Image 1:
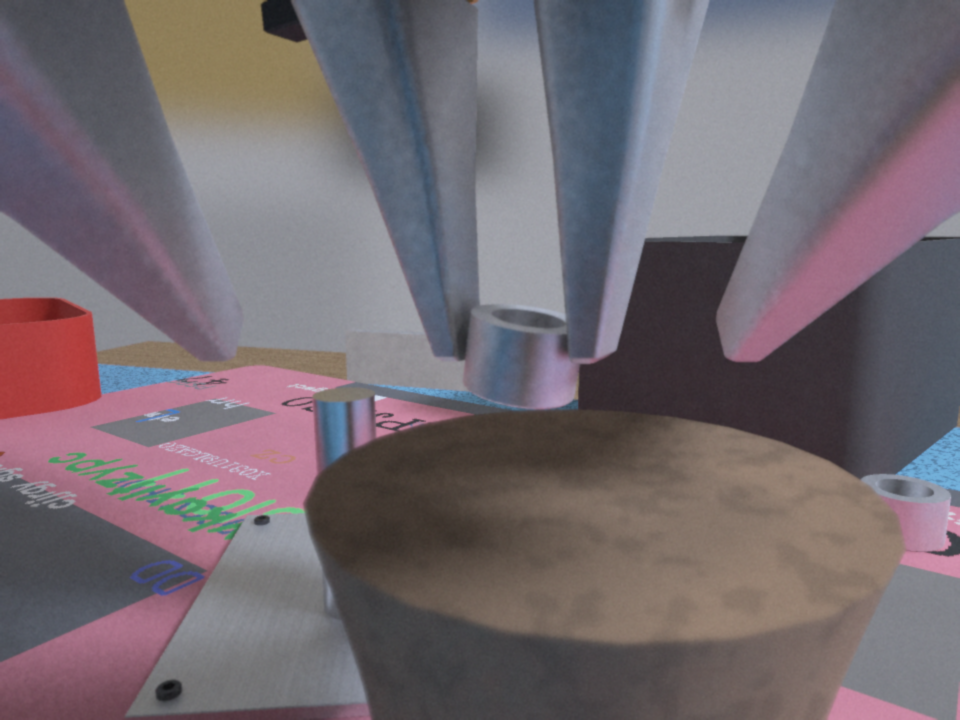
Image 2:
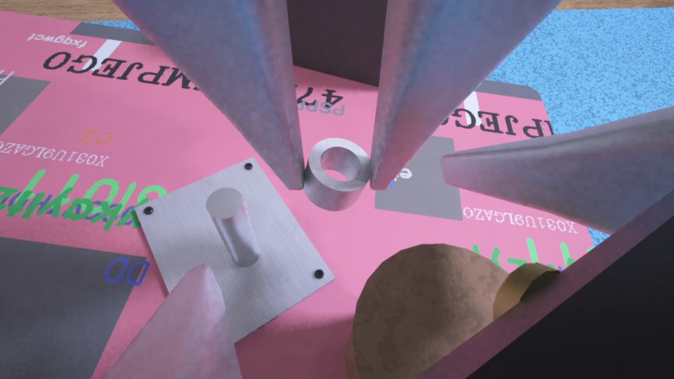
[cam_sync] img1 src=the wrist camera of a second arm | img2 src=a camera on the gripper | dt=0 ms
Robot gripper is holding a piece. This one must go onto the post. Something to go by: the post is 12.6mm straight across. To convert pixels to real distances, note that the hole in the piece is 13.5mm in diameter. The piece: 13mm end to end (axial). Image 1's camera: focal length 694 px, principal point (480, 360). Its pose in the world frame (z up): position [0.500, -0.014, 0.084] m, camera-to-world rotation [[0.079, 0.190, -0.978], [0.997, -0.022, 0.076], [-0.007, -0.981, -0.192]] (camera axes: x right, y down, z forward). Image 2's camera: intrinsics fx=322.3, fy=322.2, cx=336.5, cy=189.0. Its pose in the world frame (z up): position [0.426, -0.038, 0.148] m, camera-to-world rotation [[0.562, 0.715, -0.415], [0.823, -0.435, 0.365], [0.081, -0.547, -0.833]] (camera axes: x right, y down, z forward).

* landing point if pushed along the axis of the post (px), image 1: (518, 409)
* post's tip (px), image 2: (224, 202)
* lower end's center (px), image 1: (518, 388)
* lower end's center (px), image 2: (331, 185)
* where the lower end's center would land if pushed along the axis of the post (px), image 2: (330, 191)
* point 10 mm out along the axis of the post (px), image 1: (341, 346)
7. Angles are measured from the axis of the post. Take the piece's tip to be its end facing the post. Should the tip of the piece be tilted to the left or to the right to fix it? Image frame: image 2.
The tip should be tilted to the right.
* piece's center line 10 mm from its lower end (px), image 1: (525, 336)
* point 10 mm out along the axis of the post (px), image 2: (218, 186)
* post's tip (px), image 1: (343, 394)
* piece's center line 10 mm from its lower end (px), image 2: (338, 169)
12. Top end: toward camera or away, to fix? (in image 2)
away
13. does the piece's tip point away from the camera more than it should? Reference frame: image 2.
yes
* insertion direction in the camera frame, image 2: [-0.08, 0.55, 0.83]
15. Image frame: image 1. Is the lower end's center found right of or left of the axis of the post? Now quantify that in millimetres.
right, 33.8 mm
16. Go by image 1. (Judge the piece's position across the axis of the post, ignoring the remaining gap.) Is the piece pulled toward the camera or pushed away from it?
pulled
